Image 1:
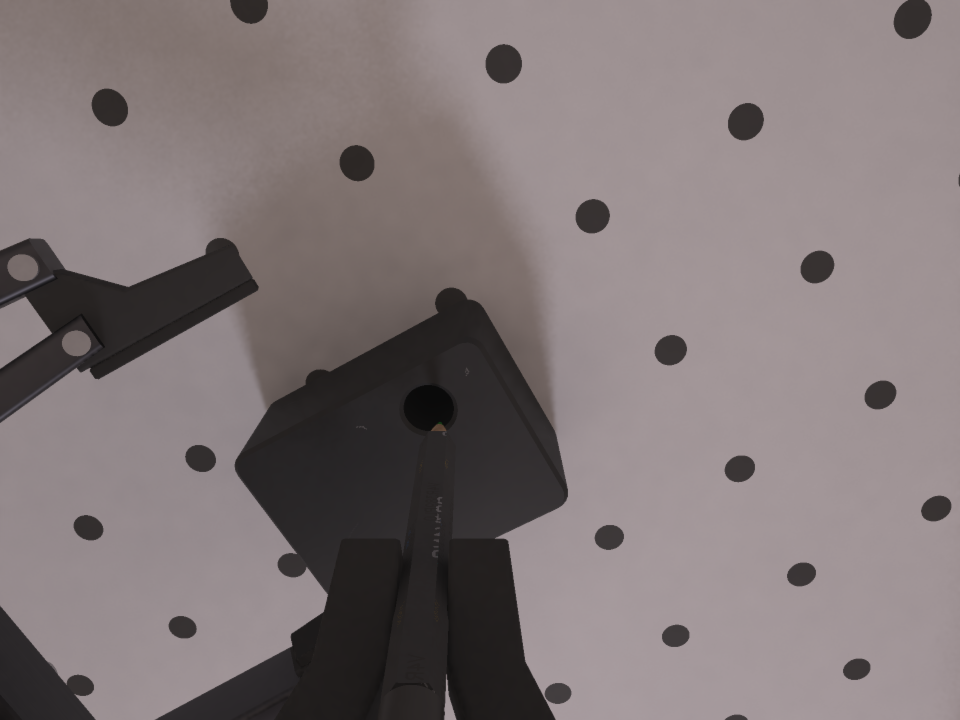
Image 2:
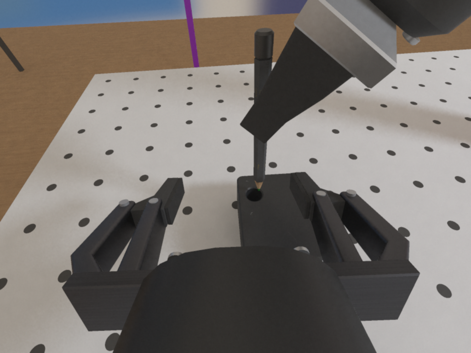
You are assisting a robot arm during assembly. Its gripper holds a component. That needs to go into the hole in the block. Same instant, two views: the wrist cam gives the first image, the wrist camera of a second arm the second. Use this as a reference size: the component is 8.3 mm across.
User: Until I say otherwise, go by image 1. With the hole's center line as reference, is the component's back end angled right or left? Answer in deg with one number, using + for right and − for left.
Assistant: 0.3
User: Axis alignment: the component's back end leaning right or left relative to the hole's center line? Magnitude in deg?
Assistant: right, 0.3°
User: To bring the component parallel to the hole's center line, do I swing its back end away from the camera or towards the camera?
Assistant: away
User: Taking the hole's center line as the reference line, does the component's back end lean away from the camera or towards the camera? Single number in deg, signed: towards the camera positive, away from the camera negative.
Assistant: 3.3
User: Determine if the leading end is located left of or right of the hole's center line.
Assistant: right
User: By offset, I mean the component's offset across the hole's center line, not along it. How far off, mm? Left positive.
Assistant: -3 mm
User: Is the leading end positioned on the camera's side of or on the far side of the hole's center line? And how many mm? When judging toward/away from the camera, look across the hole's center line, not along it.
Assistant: far side, 2 mm
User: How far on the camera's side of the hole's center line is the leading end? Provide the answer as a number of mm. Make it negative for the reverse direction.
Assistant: -2
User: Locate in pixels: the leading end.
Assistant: [439, 423]
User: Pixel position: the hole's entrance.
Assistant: [428, 409]
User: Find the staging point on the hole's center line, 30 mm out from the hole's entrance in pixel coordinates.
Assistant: [419, 468]
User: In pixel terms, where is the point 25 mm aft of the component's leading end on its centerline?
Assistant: [435, 467]
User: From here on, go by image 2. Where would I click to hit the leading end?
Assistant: [258, 190]
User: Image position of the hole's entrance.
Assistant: [254, 193]
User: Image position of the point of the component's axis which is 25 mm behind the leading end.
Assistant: [259, 167]
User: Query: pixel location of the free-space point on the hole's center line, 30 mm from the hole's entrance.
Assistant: [256, 167]
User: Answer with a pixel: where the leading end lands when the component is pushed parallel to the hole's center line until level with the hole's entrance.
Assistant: [258, 192]
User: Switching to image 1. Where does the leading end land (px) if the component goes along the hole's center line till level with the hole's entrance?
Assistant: [440, 419]
